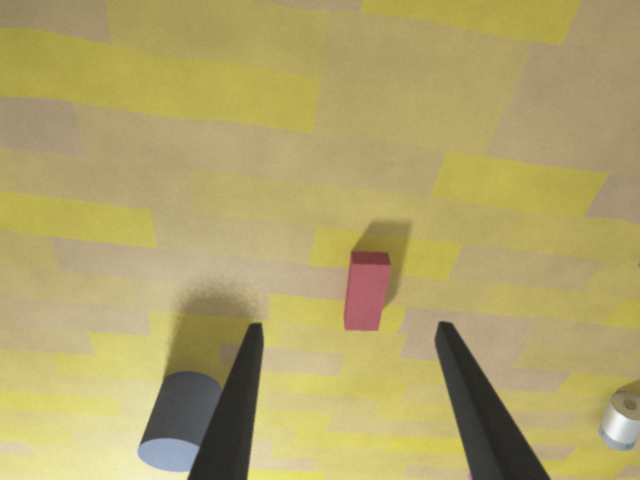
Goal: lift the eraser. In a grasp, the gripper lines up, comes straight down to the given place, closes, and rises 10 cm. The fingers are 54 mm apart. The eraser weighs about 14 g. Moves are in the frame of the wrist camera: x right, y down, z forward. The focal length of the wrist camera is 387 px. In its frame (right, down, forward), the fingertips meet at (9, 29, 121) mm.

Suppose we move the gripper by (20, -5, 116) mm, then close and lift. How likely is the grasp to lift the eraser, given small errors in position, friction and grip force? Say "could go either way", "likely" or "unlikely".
could go either way

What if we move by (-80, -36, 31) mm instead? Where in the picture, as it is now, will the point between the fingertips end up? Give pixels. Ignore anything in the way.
(140, 222)

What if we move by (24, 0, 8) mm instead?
(419, 326)

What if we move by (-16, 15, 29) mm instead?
(303, 351)

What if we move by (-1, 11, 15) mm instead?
(343, 353)

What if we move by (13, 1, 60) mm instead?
(368, 302)

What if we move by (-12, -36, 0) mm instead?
(310, 217)

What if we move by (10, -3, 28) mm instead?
(371, 305)
